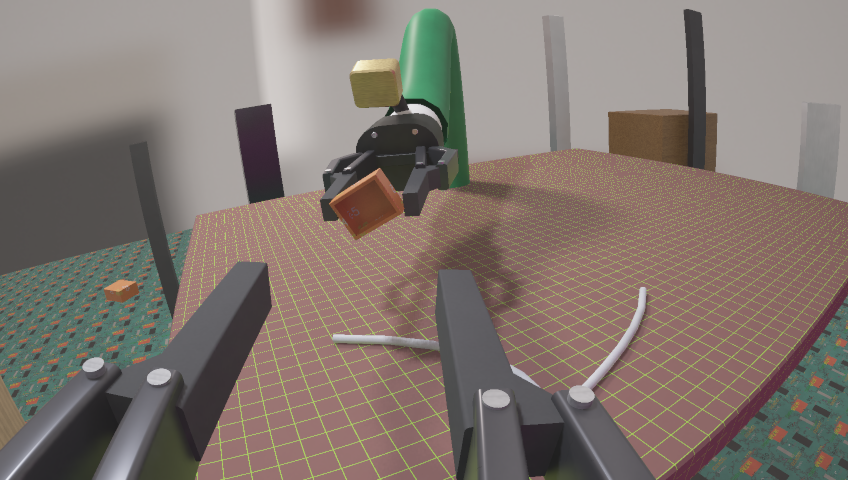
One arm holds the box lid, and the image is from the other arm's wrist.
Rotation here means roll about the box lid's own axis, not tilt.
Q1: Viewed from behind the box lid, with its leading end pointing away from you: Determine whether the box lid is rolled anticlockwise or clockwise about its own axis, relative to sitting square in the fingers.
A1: clockwise
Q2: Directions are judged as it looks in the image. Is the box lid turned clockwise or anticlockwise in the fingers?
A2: anticlockwise
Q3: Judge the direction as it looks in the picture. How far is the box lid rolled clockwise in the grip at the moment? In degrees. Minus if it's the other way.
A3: -27.4
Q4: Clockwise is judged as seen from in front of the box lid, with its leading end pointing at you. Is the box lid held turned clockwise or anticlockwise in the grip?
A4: anticlockwise
